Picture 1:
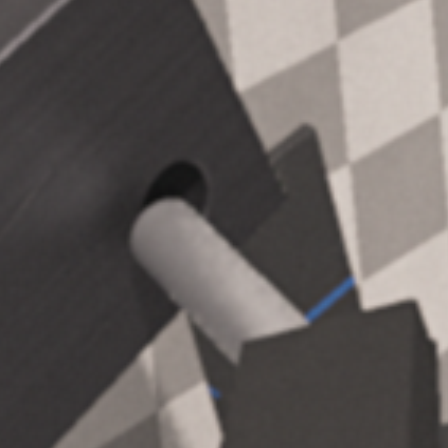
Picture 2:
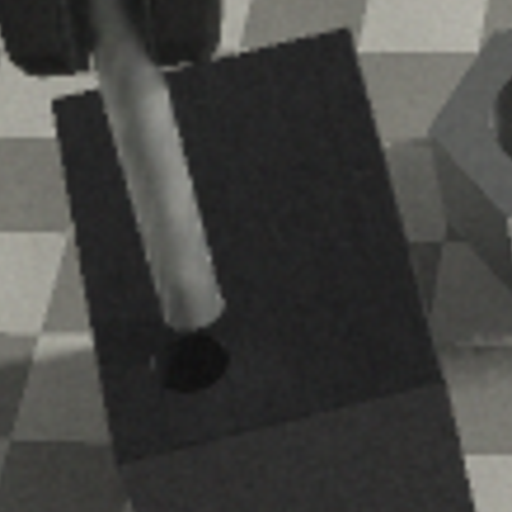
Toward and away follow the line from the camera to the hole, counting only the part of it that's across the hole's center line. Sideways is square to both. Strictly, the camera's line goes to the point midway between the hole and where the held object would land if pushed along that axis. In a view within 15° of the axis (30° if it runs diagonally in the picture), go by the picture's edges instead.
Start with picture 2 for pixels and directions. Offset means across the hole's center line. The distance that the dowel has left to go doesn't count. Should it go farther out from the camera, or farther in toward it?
Farther in toward the camera, 3.6 mm.
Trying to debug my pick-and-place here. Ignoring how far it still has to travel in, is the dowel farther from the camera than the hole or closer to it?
Farther
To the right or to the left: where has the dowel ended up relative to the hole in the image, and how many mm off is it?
To the right, 2.0 mm
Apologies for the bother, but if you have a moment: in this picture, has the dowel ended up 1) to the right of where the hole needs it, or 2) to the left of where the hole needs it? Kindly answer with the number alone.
1
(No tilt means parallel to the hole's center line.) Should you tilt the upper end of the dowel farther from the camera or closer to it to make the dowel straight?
closer
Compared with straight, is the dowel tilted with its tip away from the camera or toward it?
It's tilted with its tip toward the camera.
